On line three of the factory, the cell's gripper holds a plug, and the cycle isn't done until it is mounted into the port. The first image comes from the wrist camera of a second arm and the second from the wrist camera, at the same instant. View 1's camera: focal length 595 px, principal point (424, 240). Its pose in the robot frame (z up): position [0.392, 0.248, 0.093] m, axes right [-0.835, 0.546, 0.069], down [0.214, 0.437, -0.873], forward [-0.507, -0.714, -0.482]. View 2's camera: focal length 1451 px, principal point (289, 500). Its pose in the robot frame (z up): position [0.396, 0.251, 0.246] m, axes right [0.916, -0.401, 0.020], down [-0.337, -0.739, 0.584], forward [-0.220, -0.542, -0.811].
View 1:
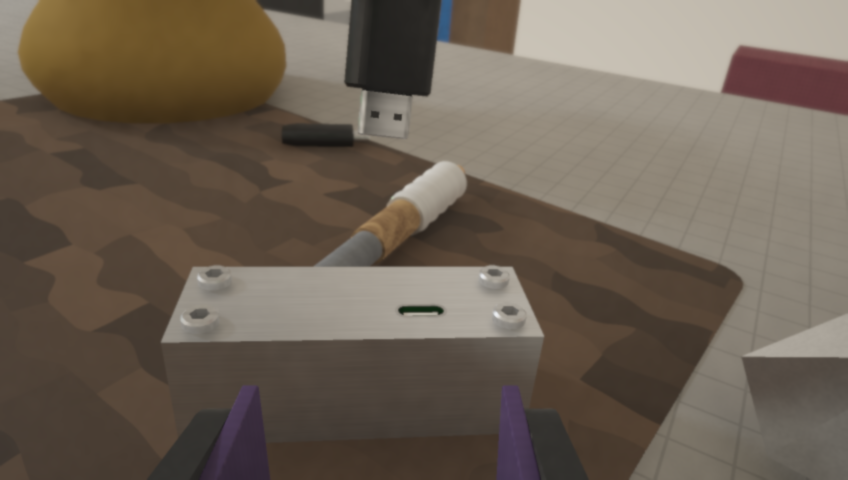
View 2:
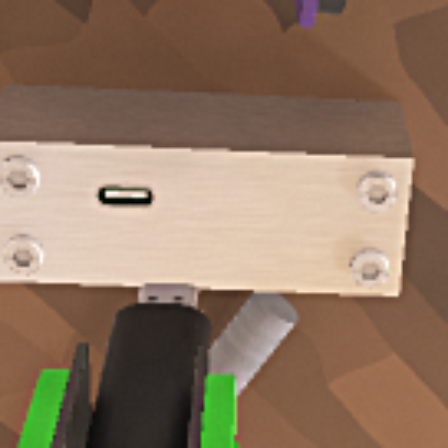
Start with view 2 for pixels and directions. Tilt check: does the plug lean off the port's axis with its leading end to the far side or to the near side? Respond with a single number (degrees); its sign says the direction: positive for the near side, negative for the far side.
15.7
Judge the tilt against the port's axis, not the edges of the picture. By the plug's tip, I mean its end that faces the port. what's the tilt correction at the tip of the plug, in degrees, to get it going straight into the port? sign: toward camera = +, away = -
-15.7°
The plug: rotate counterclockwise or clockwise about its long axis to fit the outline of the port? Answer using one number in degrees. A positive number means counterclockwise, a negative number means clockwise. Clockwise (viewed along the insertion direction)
-6.2
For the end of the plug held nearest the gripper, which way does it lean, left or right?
left
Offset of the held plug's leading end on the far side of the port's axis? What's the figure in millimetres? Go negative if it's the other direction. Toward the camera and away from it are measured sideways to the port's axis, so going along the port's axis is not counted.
-3.4
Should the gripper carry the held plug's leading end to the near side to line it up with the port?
no
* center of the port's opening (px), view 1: (421, 310)
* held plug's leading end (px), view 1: (382, 136)
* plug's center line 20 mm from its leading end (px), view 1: (396, 4)
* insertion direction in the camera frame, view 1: [-0.07, 0.87, 0.48]
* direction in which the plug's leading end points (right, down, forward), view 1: [-0.12, 0.97, 0.23]
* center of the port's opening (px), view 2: (125, 196)
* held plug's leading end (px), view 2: (169, 289)
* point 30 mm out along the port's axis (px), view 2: (110, 281)
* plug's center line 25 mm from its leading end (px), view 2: (144, 419)
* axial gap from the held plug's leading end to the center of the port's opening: 36.0 mm
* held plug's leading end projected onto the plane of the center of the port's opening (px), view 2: (180, 185)
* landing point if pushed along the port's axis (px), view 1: (376, 318)
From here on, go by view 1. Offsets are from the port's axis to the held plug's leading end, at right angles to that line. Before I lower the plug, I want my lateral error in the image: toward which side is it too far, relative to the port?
The left.
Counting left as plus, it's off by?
8.5 mm
